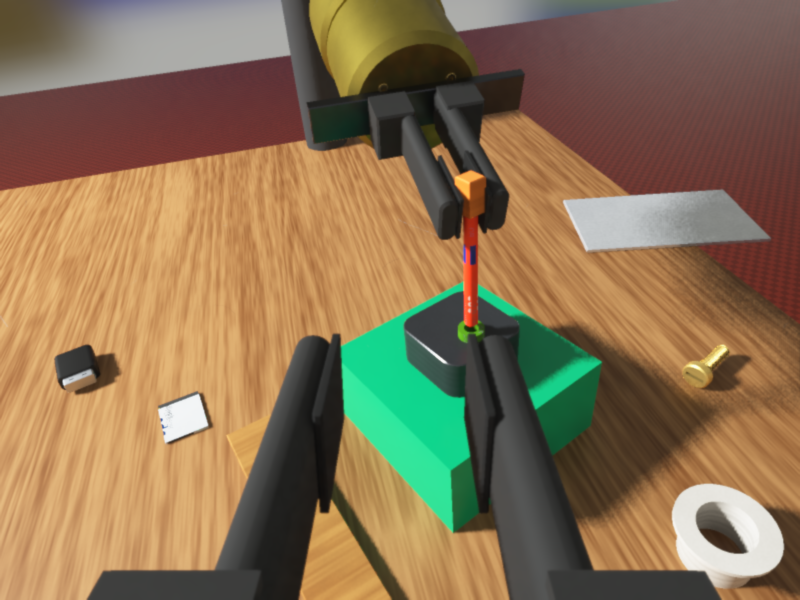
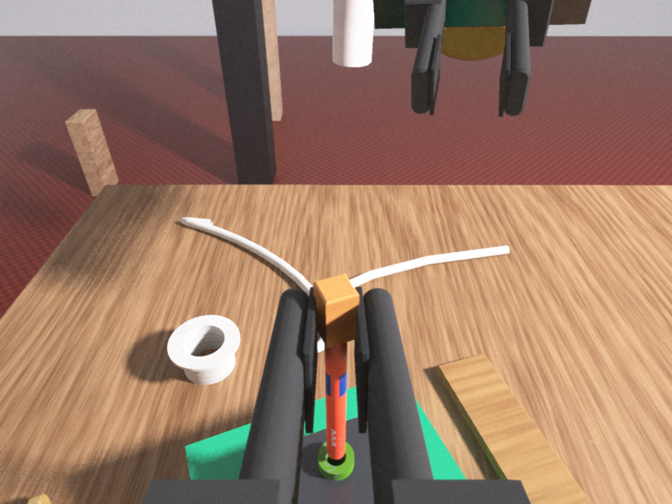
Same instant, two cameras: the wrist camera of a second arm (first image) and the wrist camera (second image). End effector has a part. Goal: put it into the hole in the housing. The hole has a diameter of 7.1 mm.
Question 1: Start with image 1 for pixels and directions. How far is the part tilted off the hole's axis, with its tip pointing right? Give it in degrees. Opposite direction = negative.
0
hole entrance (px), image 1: (471, 327)
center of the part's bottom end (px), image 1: (471, 323)
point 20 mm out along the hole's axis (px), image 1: (471, 294)
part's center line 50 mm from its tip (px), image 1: (470, 232)
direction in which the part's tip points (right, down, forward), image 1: [0.08, 0.80, 0.59]
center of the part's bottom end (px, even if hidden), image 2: (335, 451)
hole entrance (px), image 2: (335, 456)
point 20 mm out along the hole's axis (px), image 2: (335, 423)
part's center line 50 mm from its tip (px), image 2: (335, 356)
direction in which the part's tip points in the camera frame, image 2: [0.00, 0.79, 0.61]
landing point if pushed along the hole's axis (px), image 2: (335, 455)
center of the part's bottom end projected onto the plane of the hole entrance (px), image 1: (471, 327)
